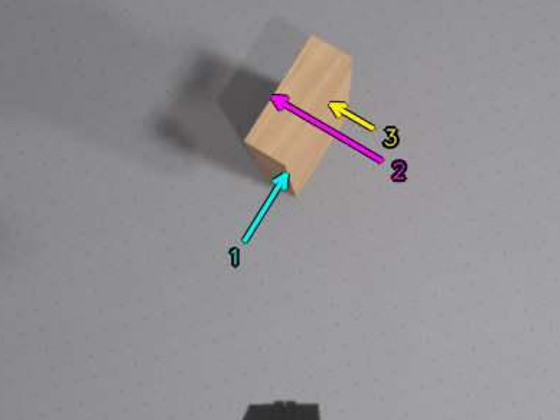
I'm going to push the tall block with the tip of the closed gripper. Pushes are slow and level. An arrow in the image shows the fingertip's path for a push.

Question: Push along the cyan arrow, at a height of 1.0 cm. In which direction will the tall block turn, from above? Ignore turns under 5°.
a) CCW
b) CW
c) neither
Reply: c
